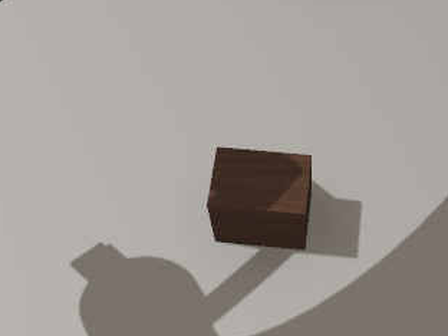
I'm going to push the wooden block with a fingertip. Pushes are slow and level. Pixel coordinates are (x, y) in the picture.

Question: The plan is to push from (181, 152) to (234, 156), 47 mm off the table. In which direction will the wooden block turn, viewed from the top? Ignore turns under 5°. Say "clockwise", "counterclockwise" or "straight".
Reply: clockwise
